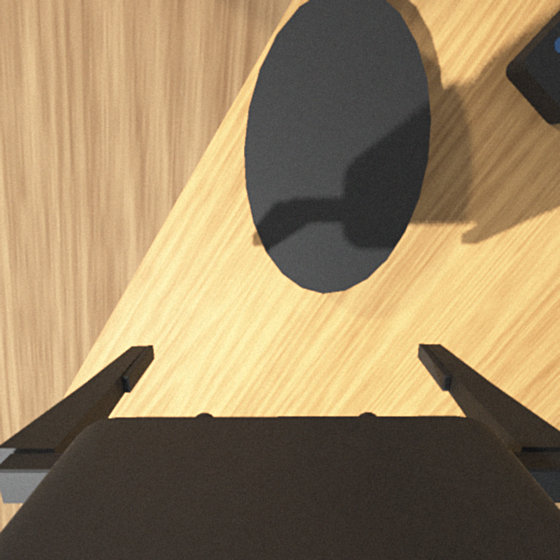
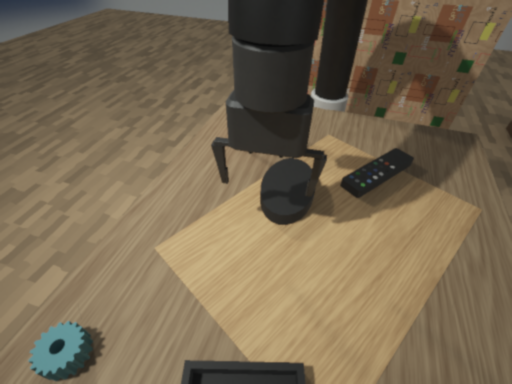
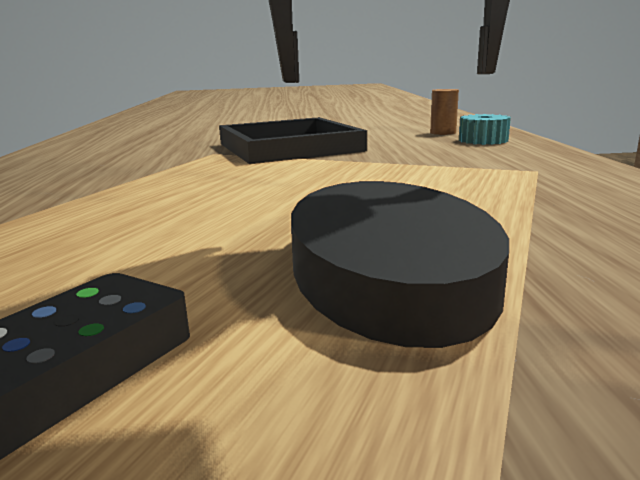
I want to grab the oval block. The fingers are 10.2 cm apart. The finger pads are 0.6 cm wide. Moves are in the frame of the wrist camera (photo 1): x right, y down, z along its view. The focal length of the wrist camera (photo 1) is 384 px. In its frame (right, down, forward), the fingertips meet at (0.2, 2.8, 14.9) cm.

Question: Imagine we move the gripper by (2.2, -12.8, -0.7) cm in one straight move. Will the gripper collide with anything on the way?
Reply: No

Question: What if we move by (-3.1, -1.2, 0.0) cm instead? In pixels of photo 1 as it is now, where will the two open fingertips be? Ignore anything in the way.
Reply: (74, 319) and (336, 318)

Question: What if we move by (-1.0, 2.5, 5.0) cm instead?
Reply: (167, 381) and (364, 380)

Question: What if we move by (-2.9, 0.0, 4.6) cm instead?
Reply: (128, 334) and (328, 333)

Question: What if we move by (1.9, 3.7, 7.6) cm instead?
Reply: (229, 390) and (404, 389)
